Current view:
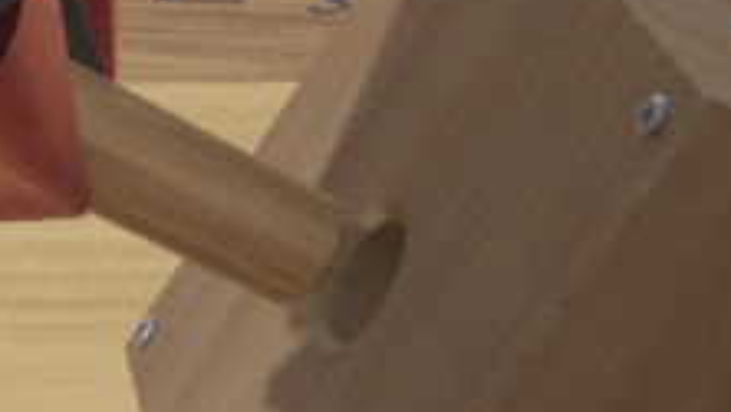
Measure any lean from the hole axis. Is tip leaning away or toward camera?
away

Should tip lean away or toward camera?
toward

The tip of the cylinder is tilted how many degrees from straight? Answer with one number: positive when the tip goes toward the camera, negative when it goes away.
-4°
